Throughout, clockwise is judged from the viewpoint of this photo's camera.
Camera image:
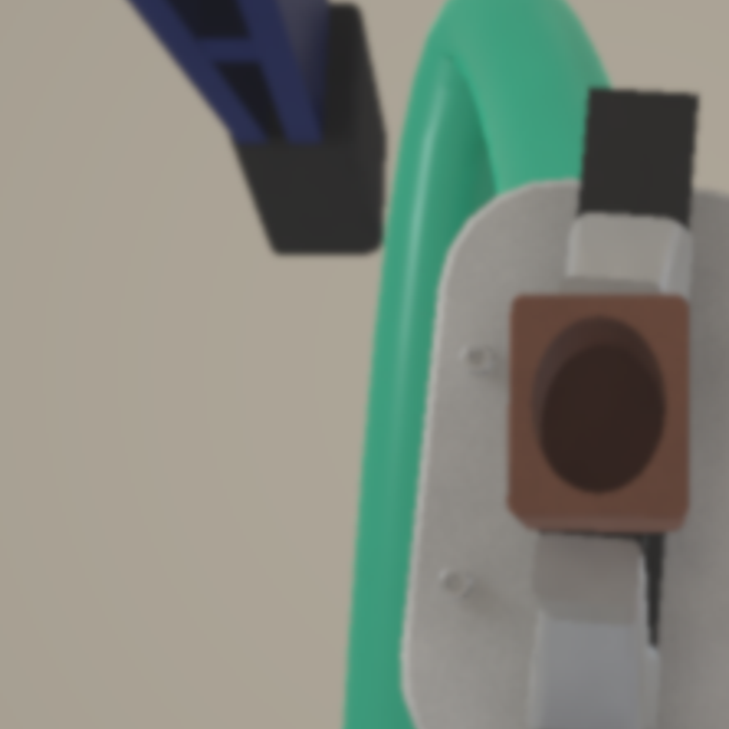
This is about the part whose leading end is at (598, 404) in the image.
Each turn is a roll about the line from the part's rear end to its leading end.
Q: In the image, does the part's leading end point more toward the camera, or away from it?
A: Toward
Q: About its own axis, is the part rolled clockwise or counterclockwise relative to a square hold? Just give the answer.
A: Counterclockwise
